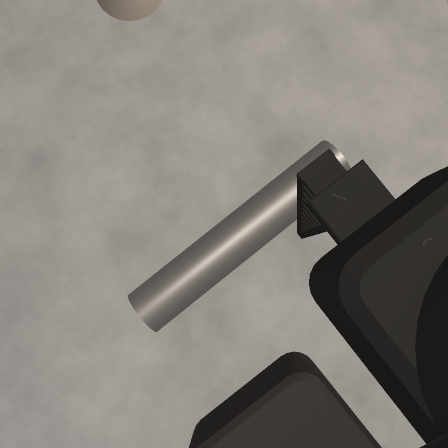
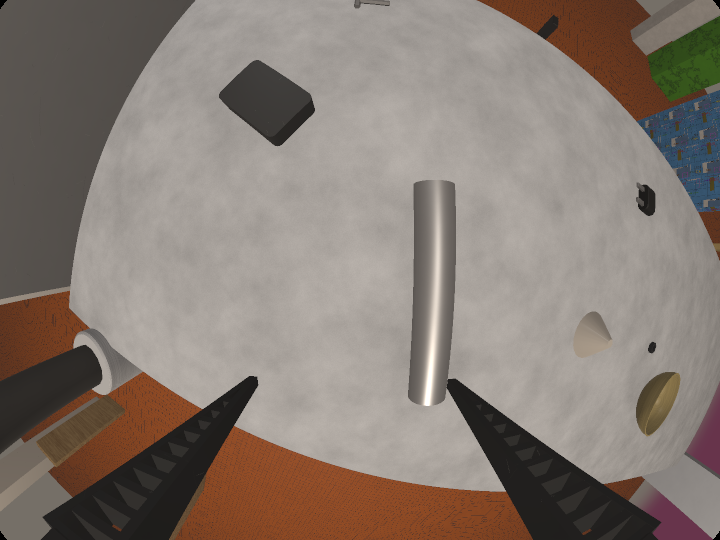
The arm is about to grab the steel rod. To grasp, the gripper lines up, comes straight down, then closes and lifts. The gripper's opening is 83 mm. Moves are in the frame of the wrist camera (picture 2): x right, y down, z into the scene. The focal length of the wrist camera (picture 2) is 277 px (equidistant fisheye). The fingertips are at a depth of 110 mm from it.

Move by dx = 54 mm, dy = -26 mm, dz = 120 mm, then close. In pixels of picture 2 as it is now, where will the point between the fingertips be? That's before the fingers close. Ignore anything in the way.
(420, 297)

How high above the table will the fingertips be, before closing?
12 mm

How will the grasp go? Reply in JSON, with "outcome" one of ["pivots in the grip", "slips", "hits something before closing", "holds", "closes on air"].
{"outcome": "holds"}

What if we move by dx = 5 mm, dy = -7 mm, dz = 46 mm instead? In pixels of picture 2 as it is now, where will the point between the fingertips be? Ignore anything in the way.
(362, 342)

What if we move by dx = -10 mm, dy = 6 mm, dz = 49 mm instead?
(337, 361)

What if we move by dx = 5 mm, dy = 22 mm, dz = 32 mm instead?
(363, 398)

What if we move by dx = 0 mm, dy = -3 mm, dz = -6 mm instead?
(352, 385)

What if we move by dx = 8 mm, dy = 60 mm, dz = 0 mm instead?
(368, 486)

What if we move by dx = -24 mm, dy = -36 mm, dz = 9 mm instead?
(299, 299)

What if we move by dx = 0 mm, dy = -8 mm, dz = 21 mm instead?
(353, 353)

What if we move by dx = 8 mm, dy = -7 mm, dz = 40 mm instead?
(368, 346)
